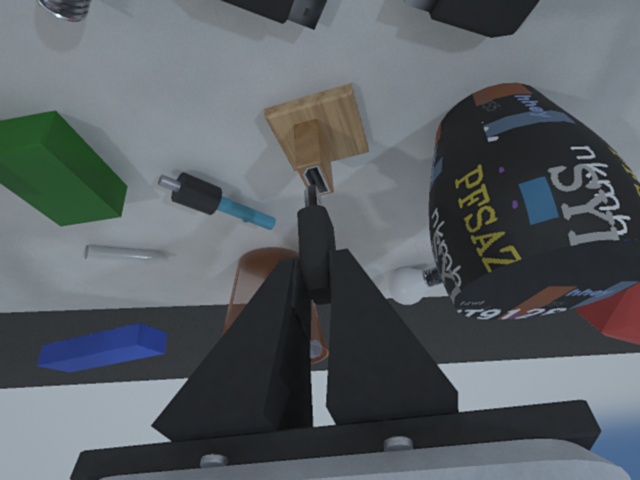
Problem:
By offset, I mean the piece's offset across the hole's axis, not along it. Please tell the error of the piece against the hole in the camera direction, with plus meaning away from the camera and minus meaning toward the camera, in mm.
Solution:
-5 mm
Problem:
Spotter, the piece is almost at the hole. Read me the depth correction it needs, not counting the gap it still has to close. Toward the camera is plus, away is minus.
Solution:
-5 mm
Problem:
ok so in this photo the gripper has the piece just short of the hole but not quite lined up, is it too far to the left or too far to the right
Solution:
too far to the left
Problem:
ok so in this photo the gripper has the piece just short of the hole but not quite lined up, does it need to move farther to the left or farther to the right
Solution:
farther to the right
